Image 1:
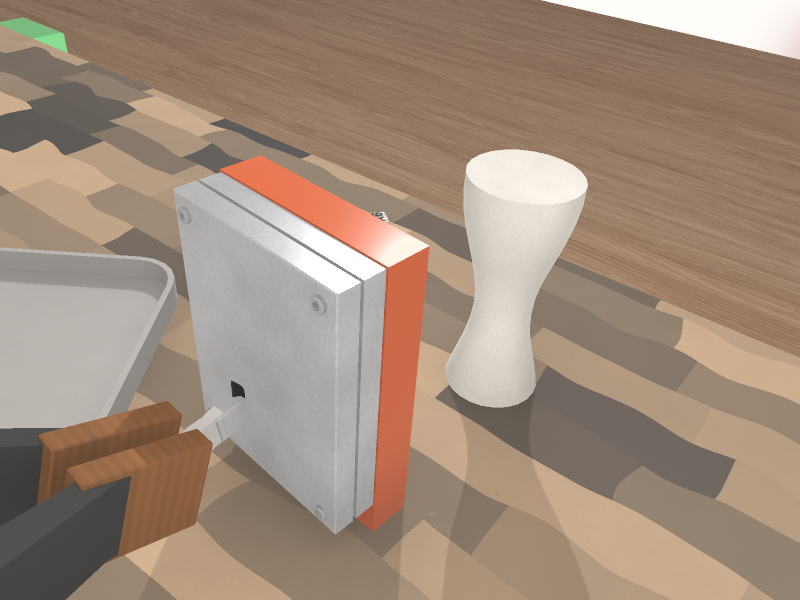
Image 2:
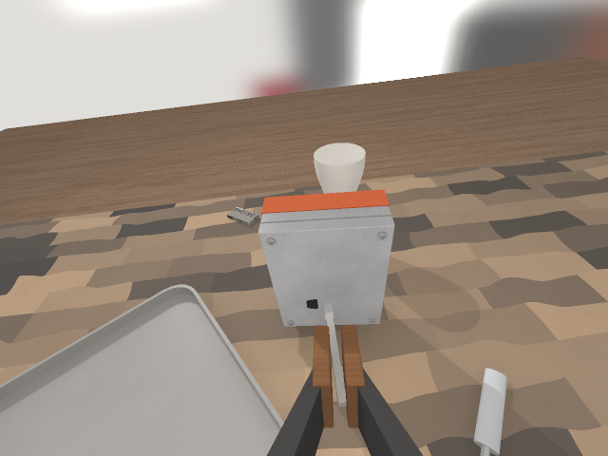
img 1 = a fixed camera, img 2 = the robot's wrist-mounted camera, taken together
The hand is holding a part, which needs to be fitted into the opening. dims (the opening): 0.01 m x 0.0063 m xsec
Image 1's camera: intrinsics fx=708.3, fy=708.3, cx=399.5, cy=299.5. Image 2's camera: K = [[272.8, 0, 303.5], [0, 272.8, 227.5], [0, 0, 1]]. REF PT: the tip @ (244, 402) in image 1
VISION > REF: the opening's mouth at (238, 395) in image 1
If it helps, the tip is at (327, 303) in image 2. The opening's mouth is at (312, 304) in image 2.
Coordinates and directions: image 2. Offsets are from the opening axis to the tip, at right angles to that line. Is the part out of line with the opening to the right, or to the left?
right

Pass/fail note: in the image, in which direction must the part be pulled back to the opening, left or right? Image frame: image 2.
Left

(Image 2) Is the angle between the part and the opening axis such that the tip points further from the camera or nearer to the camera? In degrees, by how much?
7.0° nearer

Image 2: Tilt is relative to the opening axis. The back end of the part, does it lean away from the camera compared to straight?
Yes

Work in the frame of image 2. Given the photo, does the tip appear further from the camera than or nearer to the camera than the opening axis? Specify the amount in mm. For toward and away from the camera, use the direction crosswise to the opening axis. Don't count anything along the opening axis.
6.9 mm nearer

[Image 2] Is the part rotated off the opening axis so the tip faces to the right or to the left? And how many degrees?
6.1° left
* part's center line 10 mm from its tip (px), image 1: (217, 425)
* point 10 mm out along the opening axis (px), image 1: (210, 411)
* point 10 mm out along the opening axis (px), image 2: (312, 318)
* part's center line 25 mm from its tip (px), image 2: (333, 347)
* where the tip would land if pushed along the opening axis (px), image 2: (326, 297)
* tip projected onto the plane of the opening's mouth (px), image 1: (256, 395)

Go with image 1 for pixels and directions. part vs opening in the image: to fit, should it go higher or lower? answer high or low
high
